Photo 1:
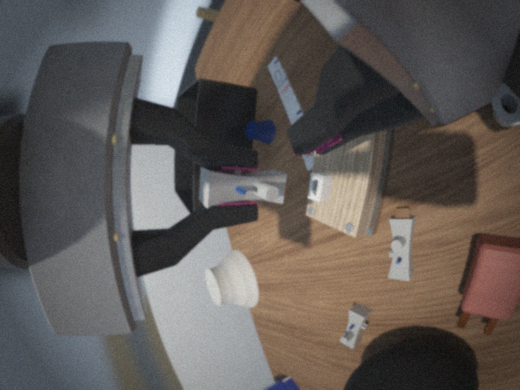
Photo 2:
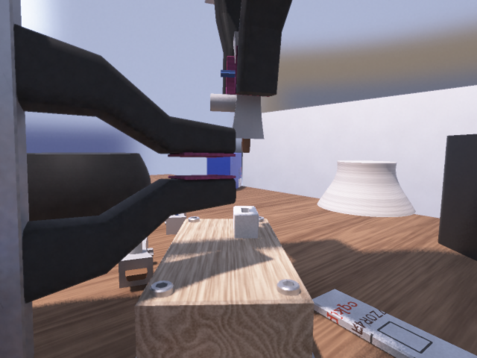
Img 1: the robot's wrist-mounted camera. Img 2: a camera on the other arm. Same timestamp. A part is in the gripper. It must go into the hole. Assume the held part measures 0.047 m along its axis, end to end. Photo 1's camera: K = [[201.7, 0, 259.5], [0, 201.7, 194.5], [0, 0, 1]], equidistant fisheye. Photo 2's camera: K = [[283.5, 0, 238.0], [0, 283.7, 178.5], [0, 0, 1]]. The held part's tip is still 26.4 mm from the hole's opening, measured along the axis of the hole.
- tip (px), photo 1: (285, 186)
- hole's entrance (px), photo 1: (315, 187)
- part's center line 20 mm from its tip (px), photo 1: (255, 186)
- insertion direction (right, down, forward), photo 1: [0.83, -0.08, 0.55]
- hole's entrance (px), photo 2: (245, 210)
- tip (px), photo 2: (245, 152)
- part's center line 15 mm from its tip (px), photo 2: (246, 117)
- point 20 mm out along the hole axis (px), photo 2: (245, 166)
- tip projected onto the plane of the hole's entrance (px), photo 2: (245, 211)
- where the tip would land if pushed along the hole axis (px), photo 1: (315, 183)
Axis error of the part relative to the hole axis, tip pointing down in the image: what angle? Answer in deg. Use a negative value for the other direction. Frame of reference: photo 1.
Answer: 3
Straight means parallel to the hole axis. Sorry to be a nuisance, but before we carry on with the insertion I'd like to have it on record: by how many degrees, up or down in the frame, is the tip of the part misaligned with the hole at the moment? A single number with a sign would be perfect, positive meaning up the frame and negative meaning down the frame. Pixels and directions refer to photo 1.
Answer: -3°
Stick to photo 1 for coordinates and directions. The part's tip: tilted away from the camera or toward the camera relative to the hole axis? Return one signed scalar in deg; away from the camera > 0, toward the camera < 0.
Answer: -1
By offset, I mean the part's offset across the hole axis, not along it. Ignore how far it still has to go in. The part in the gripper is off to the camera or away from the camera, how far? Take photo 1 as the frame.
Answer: To the camera, 1 mm.
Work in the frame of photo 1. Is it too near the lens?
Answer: Yes
